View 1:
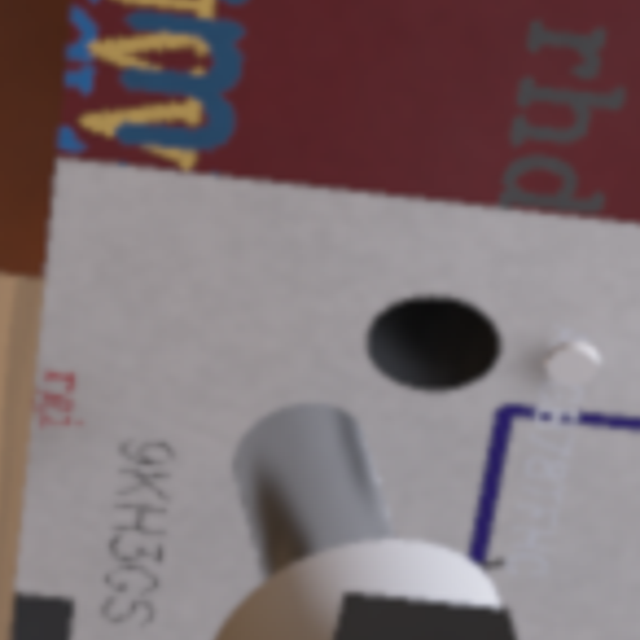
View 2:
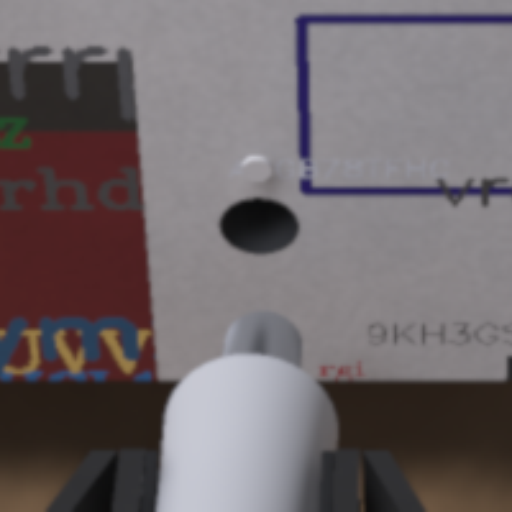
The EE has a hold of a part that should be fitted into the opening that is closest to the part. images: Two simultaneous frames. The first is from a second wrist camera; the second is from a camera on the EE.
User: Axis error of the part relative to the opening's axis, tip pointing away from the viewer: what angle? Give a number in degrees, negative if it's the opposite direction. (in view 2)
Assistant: 16

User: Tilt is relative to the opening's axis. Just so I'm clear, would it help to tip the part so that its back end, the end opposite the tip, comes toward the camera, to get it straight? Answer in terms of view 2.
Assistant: No

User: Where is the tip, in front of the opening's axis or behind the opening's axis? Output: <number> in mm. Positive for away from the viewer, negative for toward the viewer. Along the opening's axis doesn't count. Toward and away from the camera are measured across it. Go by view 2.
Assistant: 4.8

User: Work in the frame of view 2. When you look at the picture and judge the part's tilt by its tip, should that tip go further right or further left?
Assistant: The tip should go further left.

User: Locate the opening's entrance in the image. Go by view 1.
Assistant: (433, 343)

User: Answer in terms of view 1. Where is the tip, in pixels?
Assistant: (297, 449)

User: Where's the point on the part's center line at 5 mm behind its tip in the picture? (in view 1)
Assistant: (325, 547)

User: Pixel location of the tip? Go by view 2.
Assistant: (264, 343)

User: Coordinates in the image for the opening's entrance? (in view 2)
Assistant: (259, 226)

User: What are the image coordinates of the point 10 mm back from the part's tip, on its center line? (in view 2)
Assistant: (250, 430)

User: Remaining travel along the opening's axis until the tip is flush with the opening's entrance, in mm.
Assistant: 5.9 mm

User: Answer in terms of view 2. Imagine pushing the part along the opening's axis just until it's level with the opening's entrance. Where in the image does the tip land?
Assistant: (267, 277)

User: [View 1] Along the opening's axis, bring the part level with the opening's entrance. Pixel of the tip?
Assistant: (308, 337)
